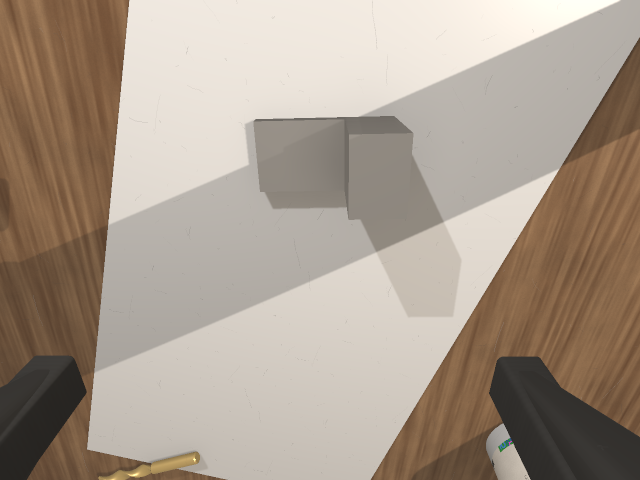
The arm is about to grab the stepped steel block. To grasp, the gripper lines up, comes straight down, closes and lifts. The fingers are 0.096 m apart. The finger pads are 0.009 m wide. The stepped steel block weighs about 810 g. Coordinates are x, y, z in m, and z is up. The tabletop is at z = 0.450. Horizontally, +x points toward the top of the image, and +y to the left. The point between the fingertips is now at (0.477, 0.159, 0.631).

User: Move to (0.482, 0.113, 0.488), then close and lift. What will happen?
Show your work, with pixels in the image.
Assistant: Open fingertips: (306, 178) and (477, 177)
Their height above the table: 0.038 m
Way in: clear.
The fingers overlap it by 0.021 m from their tips.
Width at the pads: 0.030 m
Once gripped, the pads press on it head-on.
Weight: about 810 g
Center of mass: (355, 161), 0.012 m horizontally from the middle of where it's gripped
The pads can hold that.
Answer: It's held firmly, and lifts cleanly.

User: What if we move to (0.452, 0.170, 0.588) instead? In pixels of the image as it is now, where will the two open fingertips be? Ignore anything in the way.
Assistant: (137, 337) and (401, 337)

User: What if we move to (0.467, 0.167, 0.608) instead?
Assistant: (110, 341) and (428, 341)
